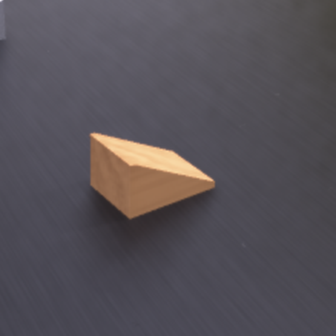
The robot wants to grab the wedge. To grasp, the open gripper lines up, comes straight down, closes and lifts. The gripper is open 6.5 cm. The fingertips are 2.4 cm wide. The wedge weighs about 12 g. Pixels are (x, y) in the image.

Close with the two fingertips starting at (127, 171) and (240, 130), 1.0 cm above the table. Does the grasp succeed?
No
